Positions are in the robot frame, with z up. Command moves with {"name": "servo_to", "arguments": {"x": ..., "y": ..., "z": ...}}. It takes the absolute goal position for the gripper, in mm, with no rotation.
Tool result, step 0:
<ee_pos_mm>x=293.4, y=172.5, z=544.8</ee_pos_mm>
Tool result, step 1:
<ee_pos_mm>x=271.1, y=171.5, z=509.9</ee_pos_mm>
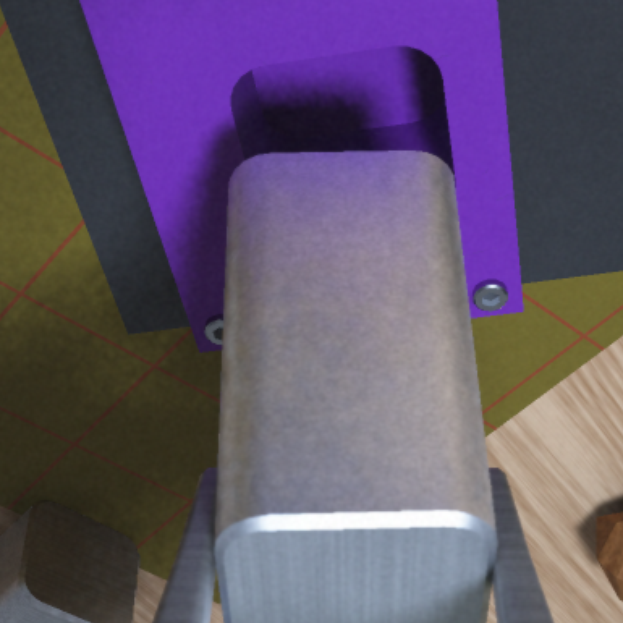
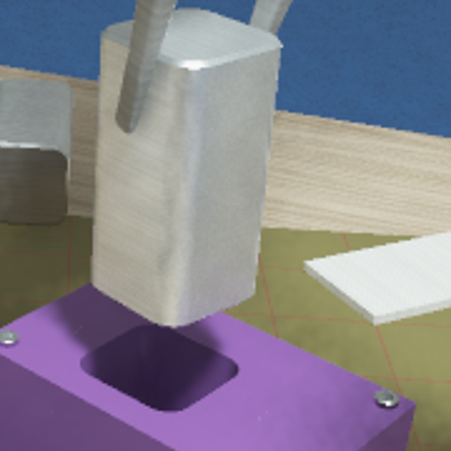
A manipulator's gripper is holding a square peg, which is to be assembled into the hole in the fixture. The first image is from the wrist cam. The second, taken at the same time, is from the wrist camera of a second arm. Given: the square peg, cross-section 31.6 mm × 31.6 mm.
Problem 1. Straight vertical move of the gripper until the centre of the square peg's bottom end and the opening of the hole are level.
{"name": "servo_to", "arguments": {"x": 271.1, "y": 171.5, "z": 487.8}}
